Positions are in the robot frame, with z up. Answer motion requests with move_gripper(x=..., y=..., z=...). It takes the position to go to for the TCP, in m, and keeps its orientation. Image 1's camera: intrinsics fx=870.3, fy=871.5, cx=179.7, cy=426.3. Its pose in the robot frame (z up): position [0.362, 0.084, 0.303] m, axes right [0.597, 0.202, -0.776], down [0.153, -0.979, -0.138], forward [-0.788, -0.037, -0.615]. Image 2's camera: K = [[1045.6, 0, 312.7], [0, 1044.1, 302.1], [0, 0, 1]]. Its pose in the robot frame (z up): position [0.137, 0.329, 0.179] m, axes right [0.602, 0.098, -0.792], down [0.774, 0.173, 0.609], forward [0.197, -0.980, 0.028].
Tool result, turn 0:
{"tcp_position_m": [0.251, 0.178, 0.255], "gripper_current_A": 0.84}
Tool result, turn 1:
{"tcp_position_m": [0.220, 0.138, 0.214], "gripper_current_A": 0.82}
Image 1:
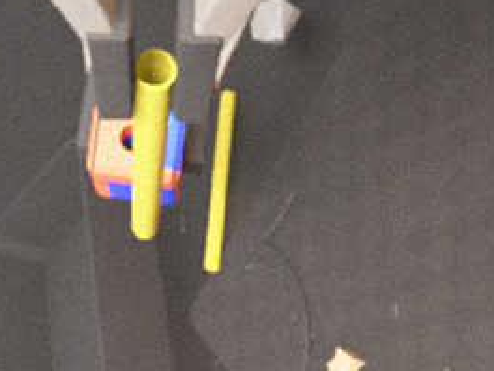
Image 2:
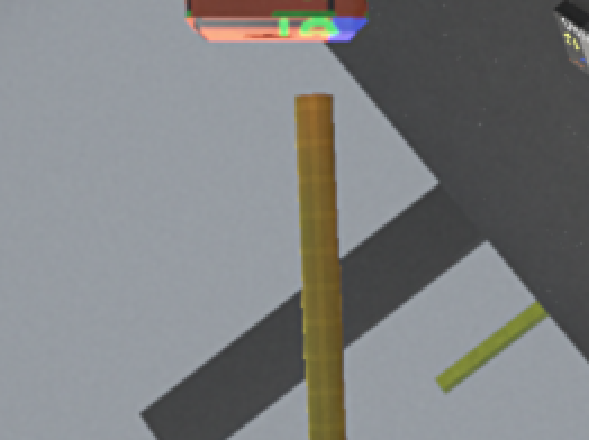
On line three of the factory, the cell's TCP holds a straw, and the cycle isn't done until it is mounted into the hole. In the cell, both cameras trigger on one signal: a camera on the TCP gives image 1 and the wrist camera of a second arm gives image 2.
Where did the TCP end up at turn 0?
[0.251, 0.178, 0.255]

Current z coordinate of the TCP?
0.214

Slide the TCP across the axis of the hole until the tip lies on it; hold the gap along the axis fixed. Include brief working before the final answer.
Now at [0.220, 0.138, 0.214]
Move by [-0.006, 0.027, 0.008]
x: 0.220 - 0.006 = 0.214
y: 0.138 + 0.027 = 0.165
z: 0.214 + 0.008 = 0.222
=> move_gripper(x=0.214, y=0.165, z=0.222)
